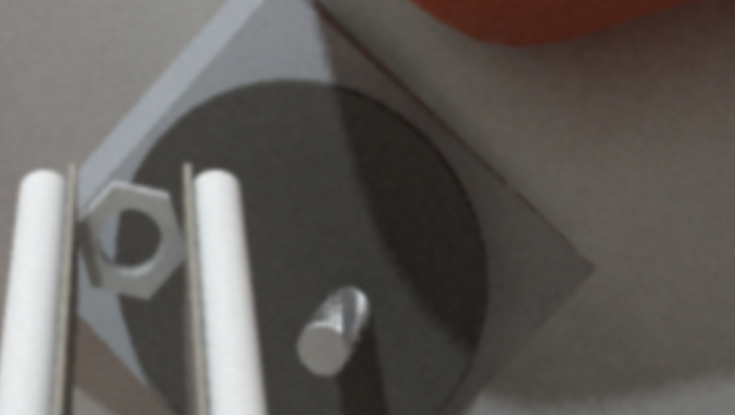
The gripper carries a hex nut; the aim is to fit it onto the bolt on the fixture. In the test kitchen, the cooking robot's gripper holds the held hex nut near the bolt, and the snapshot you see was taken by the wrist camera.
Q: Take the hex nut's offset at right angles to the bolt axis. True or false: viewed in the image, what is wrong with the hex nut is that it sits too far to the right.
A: False

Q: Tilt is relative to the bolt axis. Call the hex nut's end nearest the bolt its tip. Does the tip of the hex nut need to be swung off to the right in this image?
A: Yes.

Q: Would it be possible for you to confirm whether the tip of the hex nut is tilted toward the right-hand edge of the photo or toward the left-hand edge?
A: It is tilted toward the left-hand edge.

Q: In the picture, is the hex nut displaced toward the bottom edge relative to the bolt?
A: No
